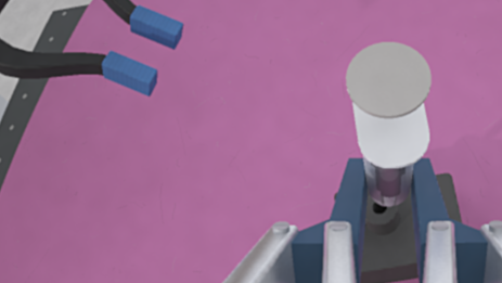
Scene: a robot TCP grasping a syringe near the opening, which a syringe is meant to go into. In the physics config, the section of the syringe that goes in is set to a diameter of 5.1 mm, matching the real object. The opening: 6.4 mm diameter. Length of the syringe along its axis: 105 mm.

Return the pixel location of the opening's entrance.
x=379, y=207
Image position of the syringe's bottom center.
x=389, y=202
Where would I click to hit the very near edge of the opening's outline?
x=381, y=214
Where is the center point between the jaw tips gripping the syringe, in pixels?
x=389, y=177
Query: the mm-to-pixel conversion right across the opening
2.4
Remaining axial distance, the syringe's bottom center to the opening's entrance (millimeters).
3.1 mm
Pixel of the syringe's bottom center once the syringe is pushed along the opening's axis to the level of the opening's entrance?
x=389, y=205
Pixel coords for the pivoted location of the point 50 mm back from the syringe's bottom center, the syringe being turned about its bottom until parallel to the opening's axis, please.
x=375, y=142
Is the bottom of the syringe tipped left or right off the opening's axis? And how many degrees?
left, 3°
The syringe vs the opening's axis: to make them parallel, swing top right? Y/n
no
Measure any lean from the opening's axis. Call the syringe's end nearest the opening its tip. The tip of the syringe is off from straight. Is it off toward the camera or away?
away
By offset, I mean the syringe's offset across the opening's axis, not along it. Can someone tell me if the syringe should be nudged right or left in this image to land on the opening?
It should be nudged left.
